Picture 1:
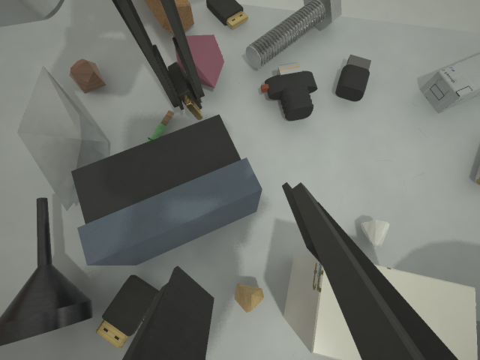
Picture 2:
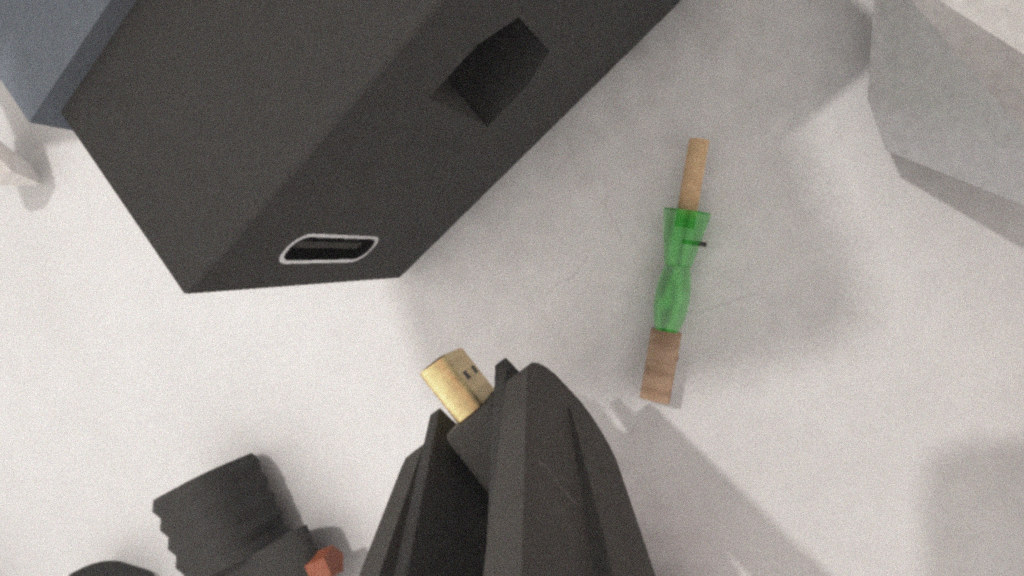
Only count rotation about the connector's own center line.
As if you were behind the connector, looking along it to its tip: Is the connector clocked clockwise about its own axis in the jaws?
Yes
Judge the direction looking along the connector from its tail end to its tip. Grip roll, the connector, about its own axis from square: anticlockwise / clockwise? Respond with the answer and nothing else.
Clockwise
